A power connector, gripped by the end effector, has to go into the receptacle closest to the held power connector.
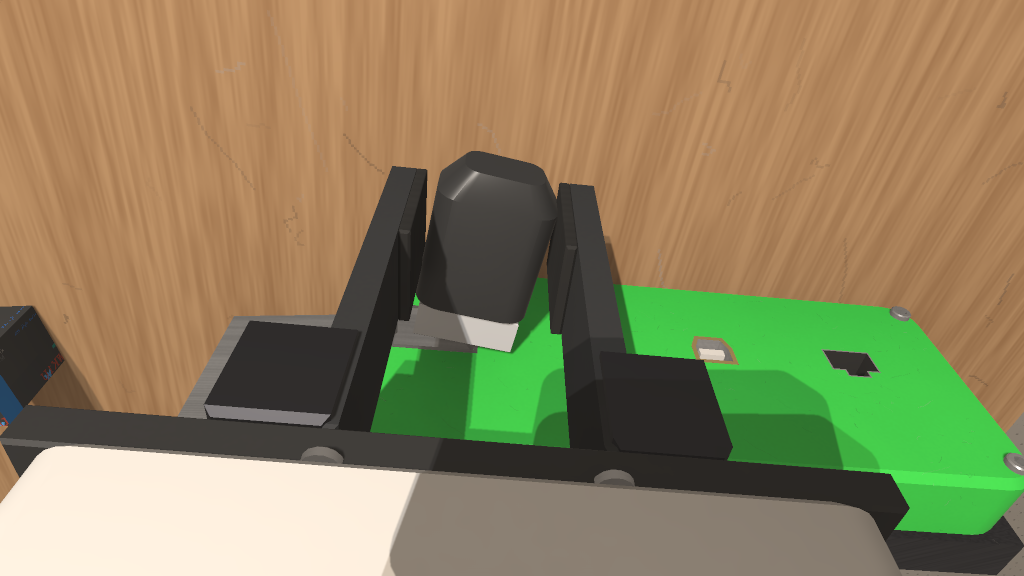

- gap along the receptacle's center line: 3.7 mm
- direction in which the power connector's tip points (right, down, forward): [-0.24, 0.80, 0.55]
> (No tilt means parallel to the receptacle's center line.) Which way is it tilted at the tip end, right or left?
left
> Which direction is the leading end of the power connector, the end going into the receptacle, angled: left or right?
left
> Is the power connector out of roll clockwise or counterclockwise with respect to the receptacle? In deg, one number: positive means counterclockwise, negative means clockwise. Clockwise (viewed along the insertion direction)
-0.7
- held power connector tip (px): (463, 325)
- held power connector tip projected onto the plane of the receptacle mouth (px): (462, 336)
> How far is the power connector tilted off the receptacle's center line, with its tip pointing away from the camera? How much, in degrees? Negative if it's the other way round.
-0.5
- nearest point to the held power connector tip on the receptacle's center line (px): (427, 315)
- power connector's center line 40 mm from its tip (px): (502, 180)
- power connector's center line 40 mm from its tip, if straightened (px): (475, 177)
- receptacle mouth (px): (426, 326)
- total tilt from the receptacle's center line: 8.3°
